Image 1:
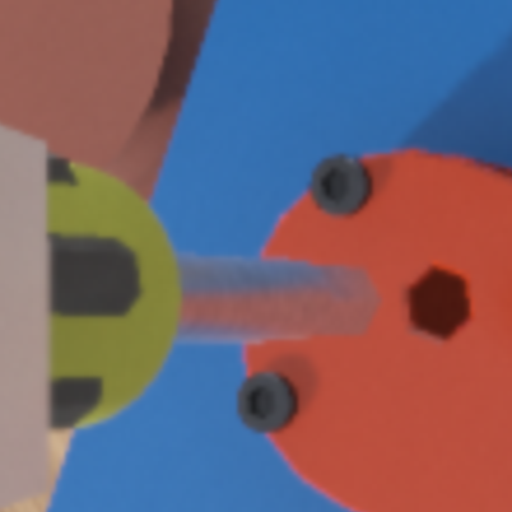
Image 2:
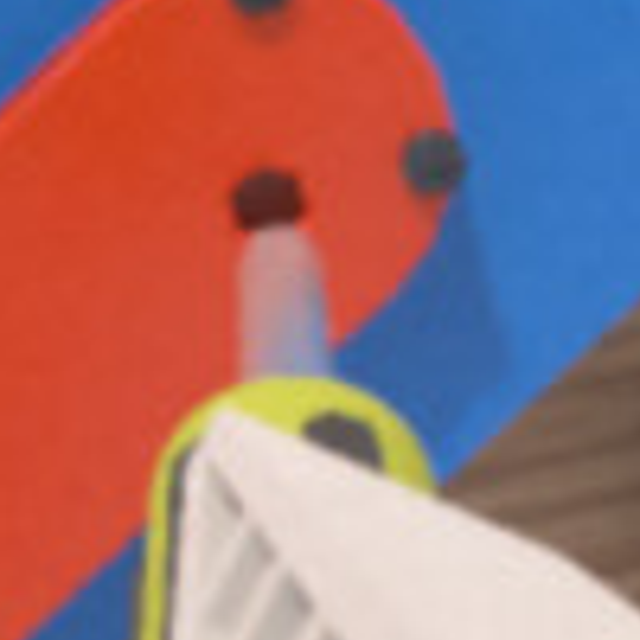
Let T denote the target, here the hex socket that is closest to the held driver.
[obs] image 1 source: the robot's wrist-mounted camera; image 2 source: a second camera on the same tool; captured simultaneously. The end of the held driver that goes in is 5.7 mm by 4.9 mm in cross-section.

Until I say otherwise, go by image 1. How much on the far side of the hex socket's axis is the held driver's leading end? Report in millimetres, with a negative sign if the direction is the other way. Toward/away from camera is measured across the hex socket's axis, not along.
-1
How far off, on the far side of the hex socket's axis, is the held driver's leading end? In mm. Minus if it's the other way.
-1
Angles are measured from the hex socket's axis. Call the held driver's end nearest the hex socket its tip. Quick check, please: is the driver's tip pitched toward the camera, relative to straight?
No
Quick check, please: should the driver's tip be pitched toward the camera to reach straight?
Yes
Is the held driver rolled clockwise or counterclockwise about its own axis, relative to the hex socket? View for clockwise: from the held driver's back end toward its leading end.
counterclockwise
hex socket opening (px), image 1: (436, 302)
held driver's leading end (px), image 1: (347, 300)
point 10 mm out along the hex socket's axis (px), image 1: (379, 299)
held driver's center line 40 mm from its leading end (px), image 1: (101, 296)
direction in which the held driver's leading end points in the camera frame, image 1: [0.24, 0.00, 0.97]
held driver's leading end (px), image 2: (279, 260)
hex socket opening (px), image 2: (269, 206)
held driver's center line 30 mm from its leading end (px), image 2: (288, 412)
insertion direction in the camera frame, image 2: [-0.06, -0.26, 0.96]
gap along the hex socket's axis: 16 mm
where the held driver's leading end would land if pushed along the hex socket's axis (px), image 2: (263, 212)
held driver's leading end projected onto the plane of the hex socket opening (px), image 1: (442, 305)
